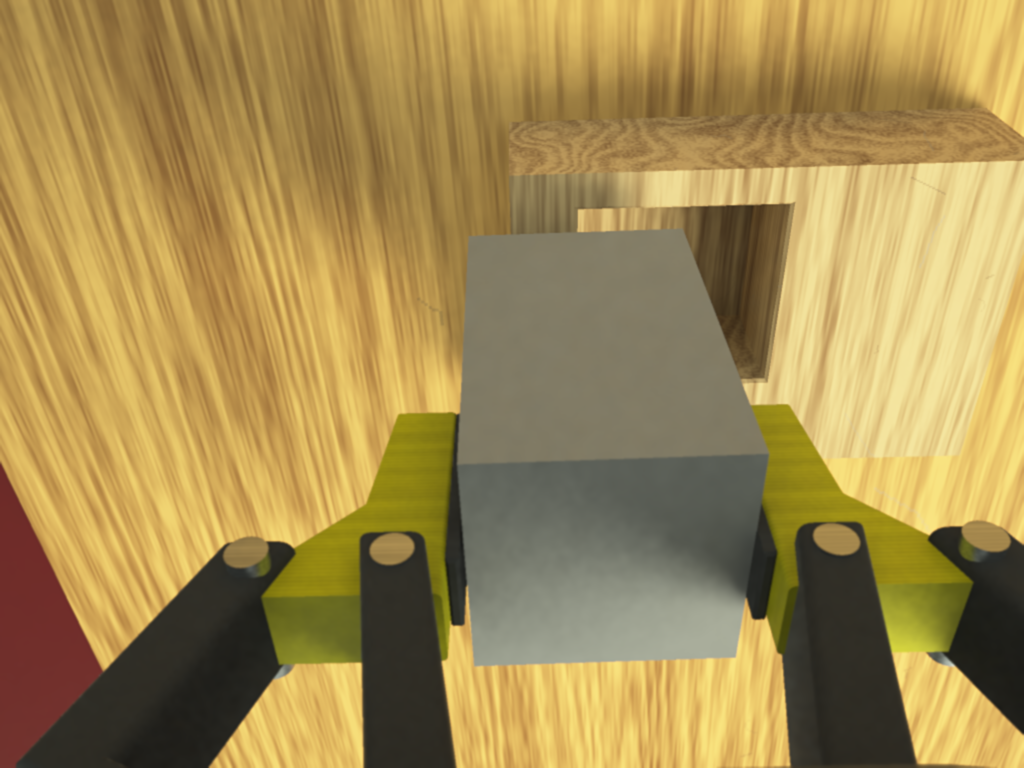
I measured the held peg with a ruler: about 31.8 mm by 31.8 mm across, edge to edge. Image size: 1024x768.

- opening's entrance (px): [677, 300]
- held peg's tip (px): [574, 324]
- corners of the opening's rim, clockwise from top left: [578, 210], [791, 204], [764, 380], [576, 384]
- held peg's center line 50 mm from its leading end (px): [606, 551]
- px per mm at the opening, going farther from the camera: 5.2
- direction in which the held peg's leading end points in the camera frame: [-0.02, -0.57, 0.82]

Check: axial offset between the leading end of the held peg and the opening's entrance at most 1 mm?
no
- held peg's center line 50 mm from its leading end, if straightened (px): [598, 551]
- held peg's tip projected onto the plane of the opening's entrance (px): [571, 296]

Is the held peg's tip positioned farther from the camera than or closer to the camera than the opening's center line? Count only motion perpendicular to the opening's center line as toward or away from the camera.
closer

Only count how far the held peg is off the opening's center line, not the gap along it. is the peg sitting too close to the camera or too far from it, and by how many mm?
too close to the camera, 4.9 mm

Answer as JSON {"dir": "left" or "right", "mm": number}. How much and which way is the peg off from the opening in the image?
{"dir": "left", "mm": 16.9}

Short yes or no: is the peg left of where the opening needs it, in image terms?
Yes

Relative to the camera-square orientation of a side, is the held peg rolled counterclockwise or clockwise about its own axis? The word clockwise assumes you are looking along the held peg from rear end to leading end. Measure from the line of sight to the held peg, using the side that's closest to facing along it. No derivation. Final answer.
clockwise

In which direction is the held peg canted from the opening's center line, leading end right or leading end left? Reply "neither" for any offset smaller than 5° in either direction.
neither
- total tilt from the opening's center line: 1.0°
